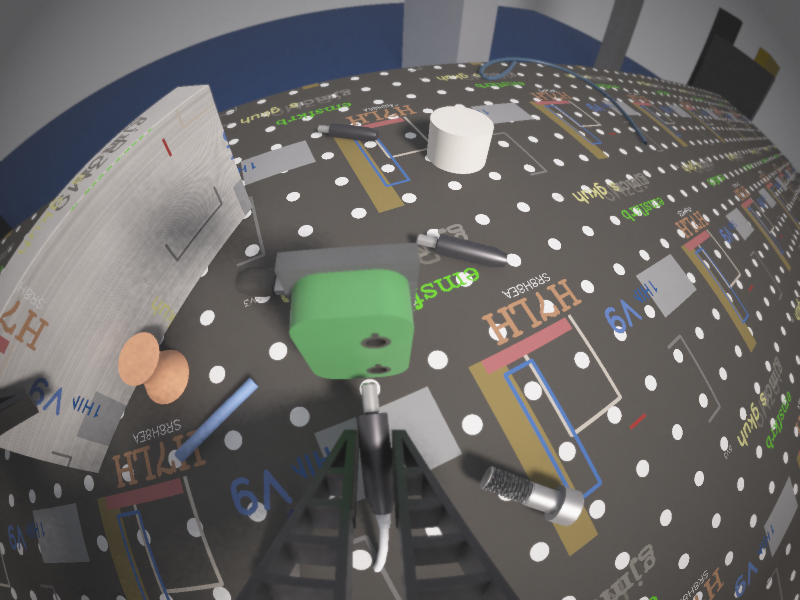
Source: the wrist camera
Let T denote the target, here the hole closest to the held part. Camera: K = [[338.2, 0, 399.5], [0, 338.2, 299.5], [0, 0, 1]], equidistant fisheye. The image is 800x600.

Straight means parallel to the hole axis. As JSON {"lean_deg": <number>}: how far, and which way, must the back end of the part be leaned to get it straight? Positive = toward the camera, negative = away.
{"lean_deg": 13}
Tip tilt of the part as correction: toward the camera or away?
As correction, the tip should be tilted 13° away from the camera.
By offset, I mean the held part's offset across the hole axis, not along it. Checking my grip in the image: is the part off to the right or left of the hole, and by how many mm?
Left, 4 mm
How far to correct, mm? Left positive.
-4 mm
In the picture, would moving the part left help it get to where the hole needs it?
No
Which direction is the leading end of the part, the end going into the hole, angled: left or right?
left
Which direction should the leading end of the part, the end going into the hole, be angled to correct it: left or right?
right
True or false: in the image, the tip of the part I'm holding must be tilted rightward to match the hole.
True
